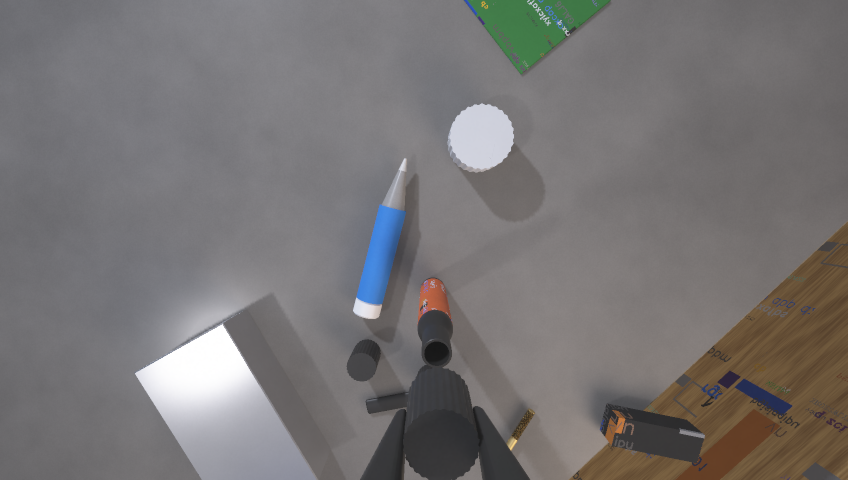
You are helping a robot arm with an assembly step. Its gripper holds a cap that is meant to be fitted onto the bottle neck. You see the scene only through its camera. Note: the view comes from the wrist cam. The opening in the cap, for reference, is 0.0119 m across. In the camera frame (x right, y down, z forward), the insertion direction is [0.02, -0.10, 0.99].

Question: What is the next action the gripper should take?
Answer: It's lined up and straight, so guide it straight on.
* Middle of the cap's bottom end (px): (438, 396)
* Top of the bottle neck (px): (436, 353)
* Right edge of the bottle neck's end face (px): (452, 352)
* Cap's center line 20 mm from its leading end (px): (440, 435)
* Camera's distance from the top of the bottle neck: 16.0 cm
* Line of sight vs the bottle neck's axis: 20 deg
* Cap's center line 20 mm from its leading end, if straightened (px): (441, 435)
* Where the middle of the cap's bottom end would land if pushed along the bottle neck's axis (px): (436, 353)
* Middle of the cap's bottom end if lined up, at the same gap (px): (439, 397)
